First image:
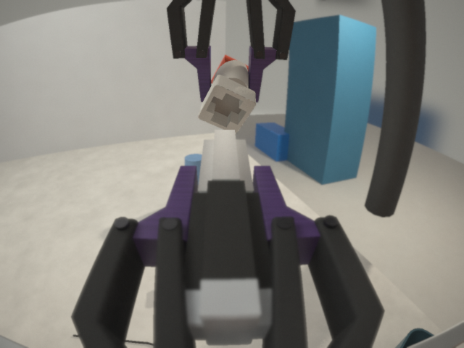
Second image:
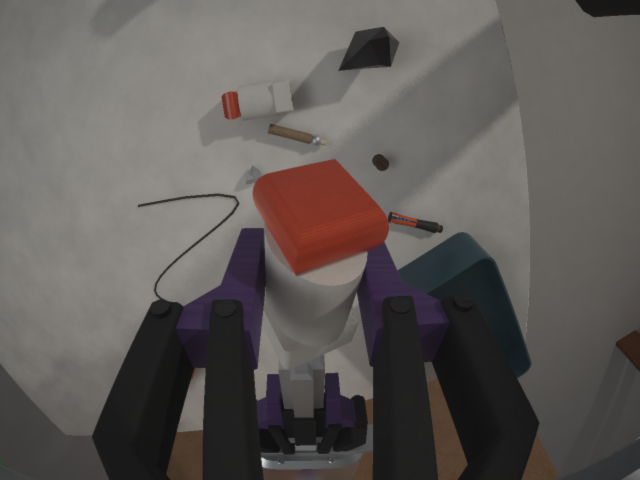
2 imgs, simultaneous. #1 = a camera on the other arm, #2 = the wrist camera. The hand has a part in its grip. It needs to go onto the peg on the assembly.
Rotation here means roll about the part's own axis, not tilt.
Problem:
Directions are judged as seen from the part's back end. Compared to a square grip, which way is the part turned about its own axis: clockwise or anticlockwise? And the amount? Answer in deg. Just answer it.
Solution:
anticlockwise, 26 degrees

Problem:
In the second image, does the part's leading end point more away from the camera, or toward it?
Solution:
away

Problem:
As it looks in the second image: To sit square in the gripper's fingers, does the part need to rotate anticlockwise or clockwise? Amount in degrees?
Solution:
clockwise, 26 degrees

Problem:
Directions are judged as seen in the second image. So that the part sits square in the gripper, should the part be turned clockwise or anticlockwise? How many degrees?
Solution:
clockwise, 26 degrees
